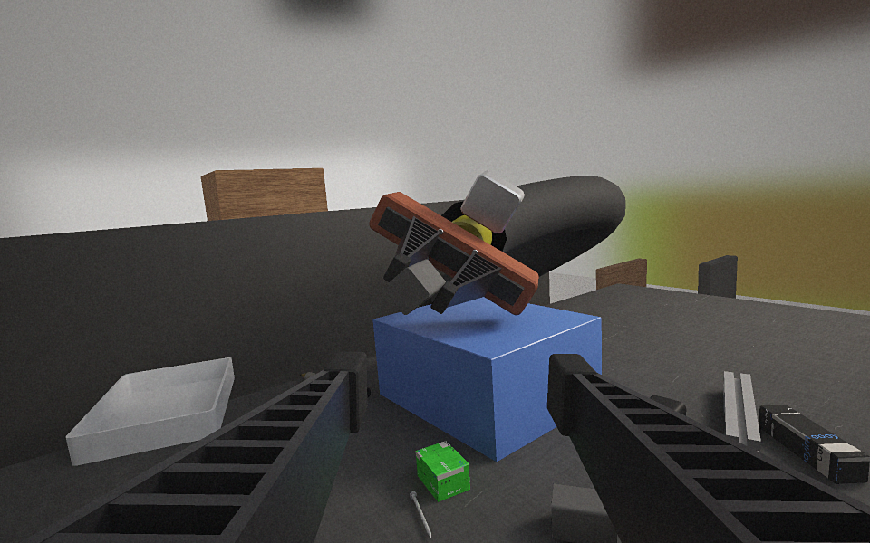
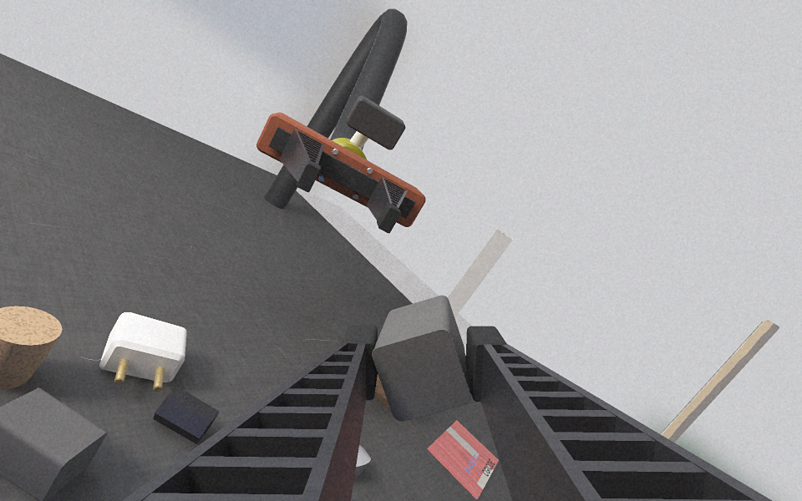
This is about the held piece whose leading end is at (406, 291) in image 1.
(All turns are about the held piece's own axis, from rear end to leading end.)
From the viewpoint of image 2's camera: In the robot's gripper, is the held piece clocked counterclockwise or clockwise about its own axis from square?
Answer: counterclockwise
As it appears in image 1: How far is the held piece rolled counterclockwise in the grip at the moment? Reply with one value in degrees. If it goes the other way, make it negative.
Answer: -19.3
